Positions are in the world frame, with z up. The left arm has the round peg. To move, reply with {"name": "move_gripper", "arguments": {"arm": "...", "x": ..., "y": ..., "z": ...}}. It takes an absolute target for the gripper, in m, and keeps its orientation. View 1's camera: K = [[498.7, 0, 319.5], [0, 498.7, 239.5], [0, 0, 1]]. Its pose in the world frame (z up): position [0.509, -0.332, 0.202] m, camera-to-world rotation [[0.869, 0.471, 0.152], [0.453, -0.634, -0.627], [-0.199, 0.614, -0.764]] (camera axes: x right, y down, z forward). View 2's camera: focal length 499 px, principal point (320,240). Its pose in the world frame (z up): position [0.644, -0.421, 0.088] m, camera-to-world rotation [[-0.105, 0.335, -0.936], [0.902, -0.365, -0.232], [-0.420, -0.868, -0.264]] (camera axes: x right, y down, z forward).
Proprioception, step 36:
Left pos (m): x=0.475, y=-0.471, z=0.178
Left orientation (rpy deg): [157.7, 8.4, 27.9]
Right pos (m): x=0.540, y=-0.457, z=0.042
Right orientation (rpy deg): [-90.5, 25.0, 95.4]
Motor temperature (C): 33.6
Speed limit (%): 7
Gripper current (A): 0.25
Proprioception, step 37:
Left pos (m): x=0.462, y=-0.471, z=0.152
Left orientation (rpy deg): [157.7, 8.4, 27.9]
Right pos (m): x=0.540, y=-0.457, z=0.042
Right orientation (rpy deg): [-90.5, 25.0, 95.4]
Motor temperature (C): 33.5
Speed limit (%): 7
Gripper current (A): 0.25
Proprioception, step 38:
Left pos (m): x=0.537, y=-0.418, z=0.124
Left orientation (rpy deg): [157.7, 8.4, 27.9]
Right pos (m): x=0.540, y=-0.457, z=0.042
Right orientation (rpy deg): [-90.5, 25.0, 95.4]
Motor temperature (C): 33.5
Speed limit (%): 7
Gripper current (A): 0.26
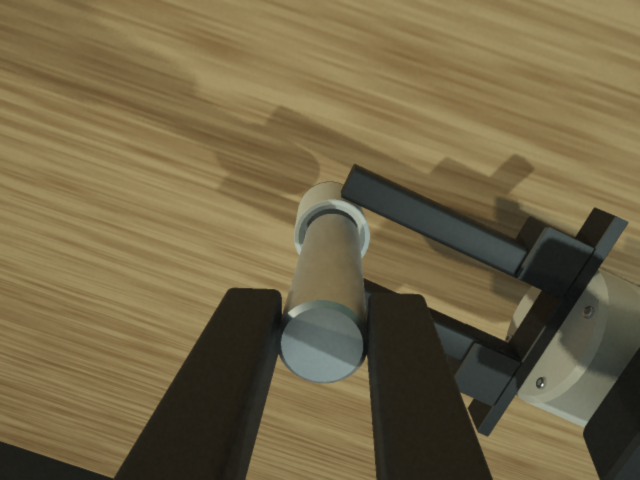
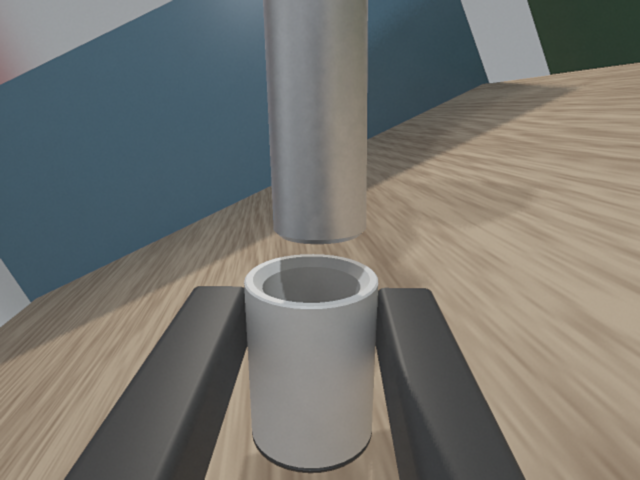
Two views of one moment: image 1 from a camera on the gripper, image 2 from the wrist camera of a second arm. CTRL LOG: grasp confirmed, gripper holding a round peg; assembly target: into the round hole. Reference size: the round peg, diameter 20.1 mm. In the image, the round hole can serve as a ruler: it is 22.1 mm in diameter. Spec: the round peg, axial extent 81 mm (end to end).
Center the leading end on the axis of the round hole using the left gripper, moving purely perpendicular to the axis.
{"name": "move_gripper", "arguments": {"arm": "left", "x": 0.538, "y": -0.420, "z": 0.125}}

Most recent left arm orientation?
[157.7, 8.4, 27.9]
